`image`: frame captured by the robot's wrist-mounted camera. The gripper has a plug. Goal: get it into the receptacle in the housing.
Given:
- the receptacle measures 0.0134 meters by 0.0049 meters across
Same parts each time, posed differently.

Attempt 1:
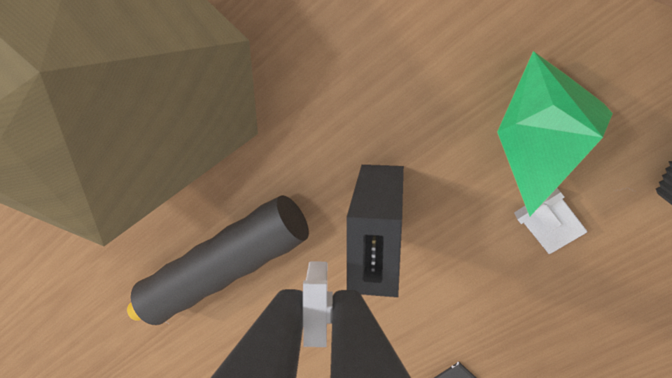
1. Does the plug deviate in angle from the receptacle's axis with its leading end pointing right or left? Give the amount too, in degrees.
Left, 5 degrees
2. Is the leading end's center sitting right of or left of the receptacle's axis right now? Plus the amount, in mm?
Left, 11.7 mm
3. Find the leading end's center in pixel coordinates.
x=318, y=286
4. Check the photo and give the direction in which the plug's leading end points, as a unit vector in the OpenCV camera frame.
[0.01, -0.19, 0.98]

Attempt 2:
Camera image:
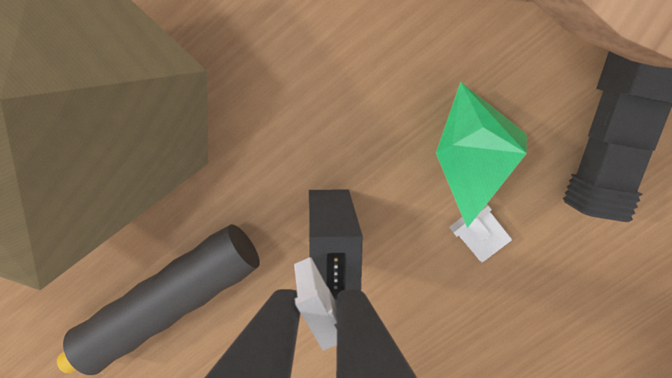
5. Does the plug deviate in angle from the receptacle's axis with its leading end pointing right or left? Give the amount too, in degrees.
Left, 4 degrees
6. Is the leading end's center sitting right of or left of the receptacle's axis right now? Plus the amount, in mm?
Left, 5.9 mm
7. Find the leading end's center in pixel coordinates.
x=312, y=279
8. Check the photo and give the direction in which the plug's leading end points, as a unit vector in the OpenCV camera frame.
[-0.14, -0.41, 0.90]

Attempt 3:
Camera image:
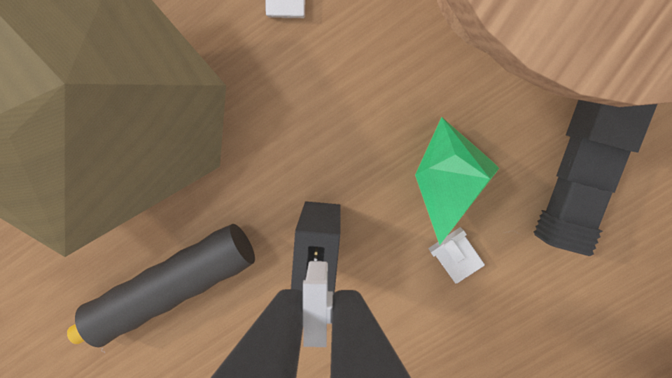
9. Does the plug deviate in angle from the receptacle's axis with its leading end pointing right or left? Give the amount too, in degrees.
0 degrees
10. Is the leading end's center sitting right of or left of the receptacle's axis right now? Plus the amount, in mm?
Right, 1.6 mm
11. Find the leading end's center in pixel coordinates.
x=318, y=286
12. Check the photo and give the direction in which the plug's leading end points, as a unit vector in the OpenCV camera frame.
[0.01, -0.19, 0.98]

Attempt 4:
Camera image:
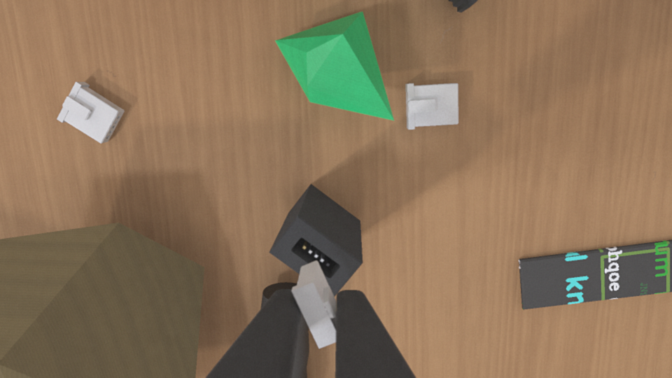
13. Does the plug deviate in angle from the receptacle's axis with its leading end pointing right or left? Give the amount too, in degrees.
Left, 1 degree
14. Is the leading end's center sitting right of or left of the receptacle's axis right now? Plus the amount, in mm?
Right, 2.2 mm
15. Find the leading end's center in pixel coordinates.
x=319, y=286
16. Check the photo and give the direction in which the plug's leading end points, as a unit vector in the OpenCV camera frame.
[0.01, -0.19, 0.98]

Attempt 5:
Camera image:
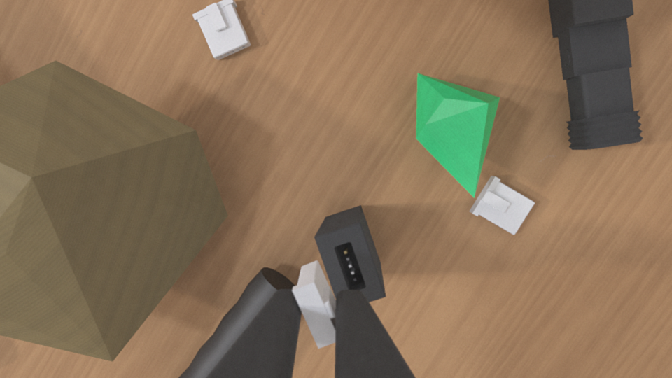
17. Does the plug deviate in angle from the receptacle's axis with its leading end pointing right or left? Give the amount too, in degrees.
Left, 3 degrees
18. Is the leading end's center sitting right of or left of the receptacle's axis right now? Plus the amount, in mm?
Left, 7.3 mm
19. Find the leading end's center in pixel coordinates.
x=319, y=286
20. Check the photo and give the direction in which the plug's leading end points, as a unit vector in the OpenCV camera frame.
[0.01, -0.19, 0.98]

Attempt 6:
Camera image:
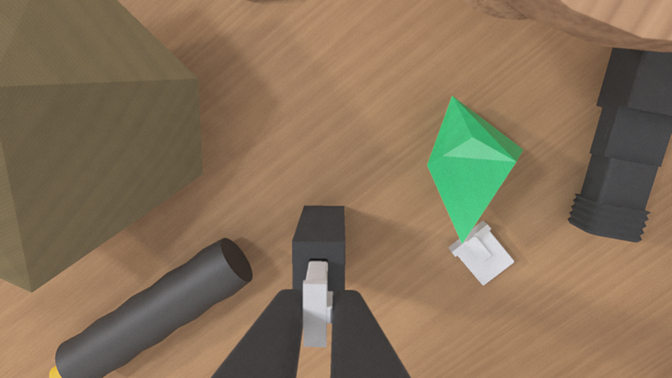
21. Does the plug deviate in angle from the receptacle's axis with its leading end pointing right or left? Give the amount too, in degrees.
0 degrees
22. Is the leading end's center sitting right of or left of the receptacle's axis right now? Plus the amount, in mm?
0.0 mm
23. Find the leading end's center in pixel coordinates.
x=318, y=286
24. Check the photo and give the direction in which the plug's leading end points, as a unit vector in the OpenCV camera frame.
[0.01, -0.19, 0.98]

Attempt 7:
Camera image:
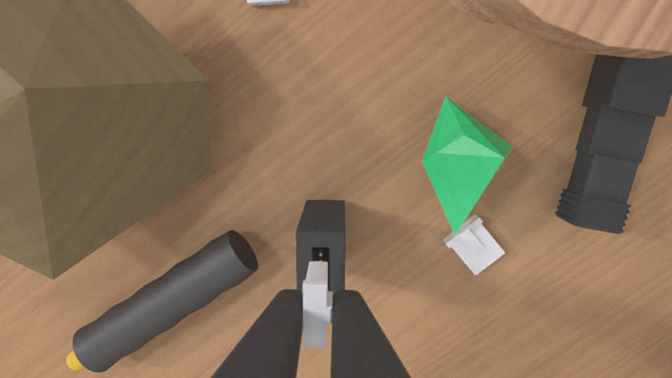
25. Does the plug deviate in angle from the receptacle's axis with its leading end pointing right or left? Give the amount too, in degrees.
0 degrees
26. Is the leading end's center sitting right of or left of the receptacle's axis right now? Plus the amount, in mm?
Left, 0.1 mm
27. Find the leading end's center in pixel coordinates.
x=318, y=286
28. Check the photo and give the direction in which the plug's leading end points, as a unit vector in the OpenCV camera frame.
[0.01, -0.19, 0.98]

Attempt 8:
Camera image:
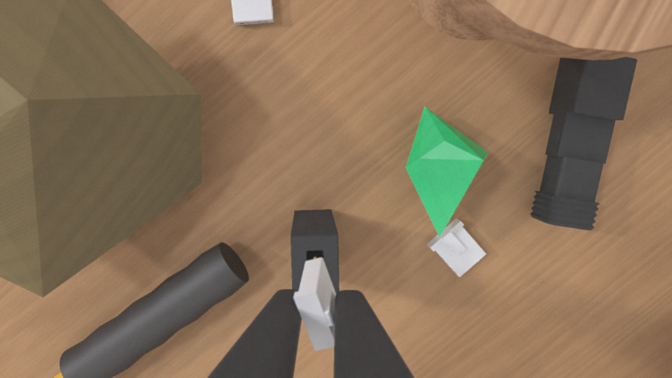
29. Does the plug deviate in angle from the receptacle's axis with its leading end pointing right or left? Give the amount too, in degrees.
Right, 8 degrees
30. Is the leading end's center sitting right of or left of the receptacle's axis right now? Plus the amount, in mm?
Right, 1.6 mm
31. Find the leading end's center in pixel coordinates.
x=322, y=280
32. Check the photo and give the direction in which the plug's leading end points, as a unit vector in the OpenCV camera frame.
[0.06, -0.38, 0.92]
